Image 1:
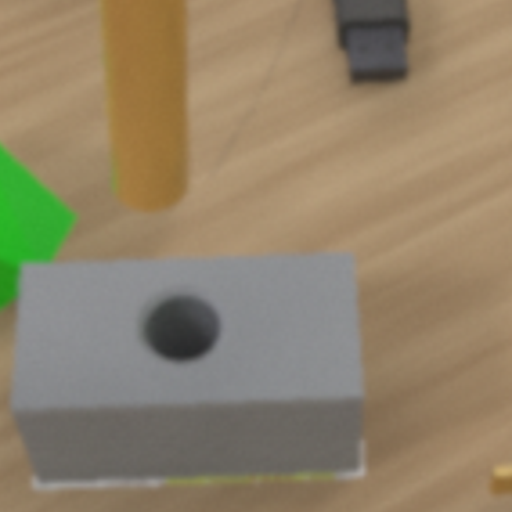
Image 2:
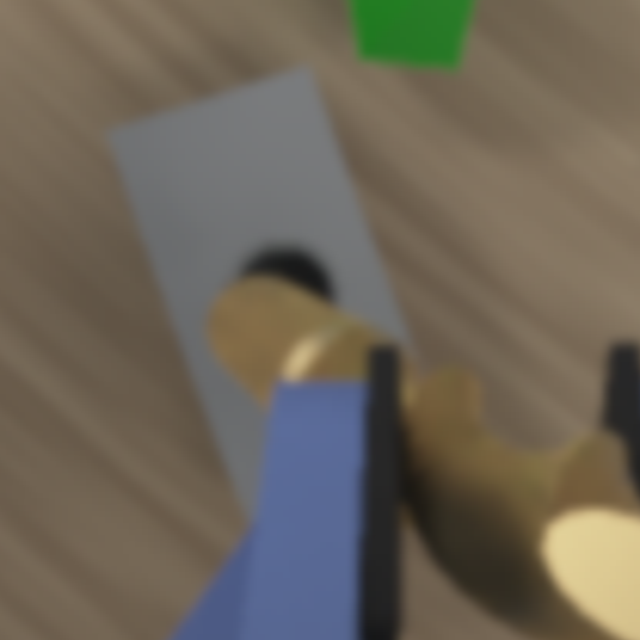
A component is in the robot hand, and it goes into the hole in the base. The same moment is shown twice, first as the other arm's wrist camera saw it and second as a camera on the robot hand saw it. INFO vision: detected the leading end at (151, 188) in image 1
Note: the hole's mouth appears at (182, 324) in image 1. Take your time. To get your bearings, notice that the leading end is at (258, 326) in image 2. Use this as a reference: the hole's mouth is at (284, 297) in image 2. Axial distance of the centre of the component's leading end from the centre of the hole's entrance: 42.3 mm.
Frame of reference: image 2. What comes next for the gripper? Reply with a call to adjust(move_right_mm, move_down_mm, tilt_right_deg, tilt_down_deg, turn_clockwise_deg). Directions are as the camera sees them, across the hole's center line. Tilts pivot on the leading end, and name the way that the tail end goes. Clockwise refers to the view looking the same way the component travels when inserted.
adjust(2.9, 0.1, -8, -1, 0)
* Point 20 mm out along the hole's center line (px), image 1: (172, 258)
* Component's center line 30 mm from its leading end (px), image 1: (143, 21)
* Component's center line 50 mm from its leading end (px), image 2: (357, 396)
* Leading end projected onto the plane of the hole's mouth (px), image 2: (260, 295)
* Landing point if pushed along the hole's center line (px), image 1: (175, 339)
